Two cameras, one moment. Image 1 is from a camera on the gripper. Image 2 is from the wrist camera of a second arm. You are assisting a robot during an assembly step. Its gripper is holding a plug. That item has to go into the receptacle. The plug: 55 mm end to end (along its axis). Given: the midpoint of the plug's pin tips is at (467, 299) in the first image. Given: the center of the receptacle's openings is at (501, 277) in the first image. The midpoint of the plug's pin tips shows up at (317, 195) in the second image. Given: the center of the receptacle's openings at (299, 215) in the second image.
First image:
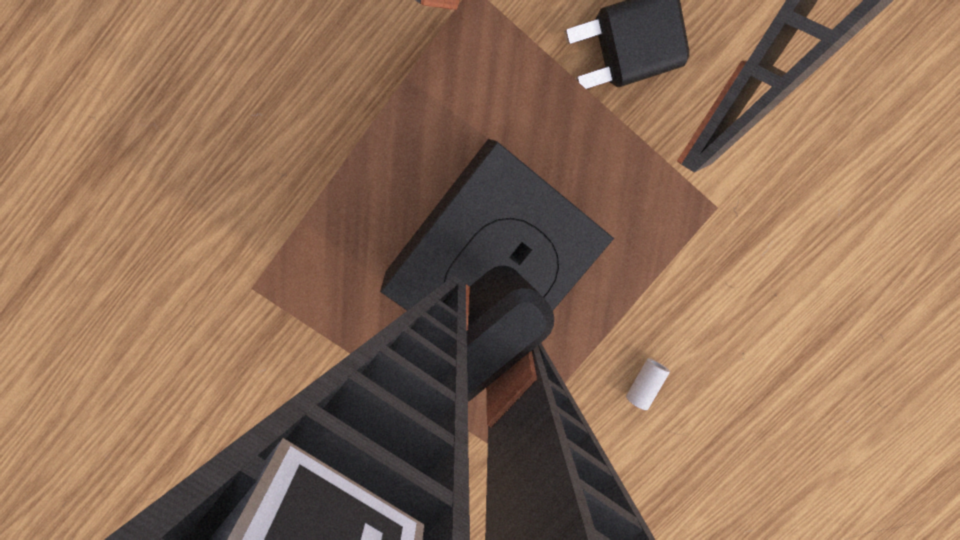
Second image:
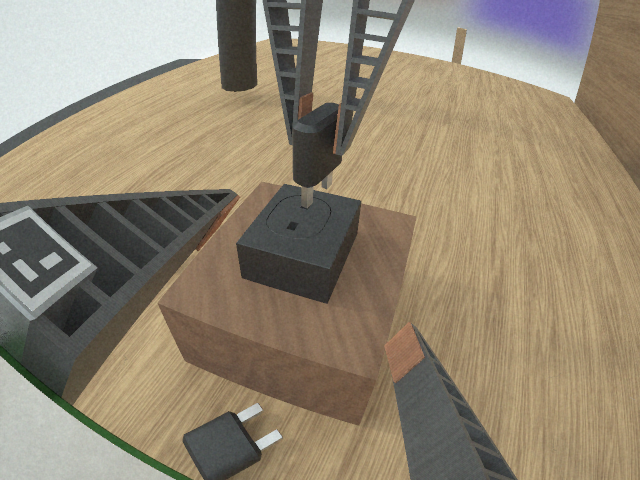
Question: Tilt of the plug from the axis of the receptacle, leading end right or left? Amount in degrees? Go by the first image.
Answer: Left, 3 degrees

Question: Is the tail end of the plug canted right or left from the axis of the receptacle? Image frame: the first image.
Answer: Right

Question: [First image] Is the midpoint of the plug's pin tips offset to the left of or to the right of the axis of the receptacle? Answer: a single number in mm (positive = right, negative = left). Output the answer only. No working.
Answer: -13.5

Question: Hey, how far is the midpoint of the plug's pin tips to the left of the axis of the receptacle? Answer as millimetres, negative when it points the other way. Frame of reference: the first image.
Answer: 13.5

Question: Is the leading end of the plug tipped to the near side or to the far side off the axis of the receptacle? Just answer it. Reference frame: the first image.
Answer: Far side

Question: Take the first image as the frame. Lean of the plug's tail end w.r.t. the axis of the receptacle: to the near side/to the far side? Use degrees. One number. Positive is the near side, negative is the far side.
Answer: 4

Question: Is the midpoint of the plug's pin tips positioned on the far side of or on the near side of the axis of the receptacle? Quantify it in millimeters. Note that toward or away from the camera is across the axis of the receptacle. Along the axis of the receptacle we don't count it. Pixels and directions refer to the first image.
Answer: Far side, 0.7 mm

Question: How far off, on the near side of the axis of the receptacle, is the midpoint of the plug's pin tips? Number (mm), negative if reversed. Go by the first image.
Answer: -0.7

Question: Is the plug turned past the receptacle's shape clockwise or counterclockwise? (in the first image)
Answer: clockwise

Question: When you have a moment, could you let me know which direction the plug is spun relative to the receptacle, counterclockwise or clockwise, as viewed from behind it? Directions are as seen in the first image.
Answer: Clockwise

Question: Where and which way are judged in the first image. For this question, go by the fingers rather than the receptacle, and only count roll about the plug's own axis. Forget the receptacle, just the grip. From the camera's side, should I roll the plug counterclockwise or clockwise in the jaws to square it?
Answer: counterclockwise

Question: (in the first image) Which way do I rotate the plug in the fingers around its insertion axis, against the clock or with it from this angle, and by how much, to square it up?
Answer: Against the clock, 13°

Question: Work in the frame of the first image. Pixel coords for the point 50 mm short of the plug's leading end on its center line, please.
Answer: (487, 345)

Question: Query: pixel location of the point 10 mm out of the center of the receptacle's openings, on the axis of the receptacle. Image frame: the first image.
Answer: (505, 285)

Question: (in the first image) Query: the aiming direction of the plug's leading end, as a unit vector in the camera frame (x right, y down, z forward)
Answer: [-0.12, -0.18, 0.98]

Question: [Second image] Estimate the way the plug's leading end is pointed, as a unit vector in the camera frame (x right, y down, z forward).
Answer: [-0.04, 0.70, 0.71]

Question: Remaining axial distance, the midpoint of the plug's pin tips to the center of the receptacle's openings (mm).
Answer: 8.9 mm

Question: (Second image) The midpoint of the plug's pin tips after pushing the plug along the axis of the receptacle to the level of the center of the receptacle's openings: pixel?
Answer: (316, 207)

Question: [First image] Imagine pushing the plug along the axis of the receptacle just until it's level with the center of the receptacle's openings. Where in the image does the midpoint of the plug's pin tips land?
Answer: (466, 291)
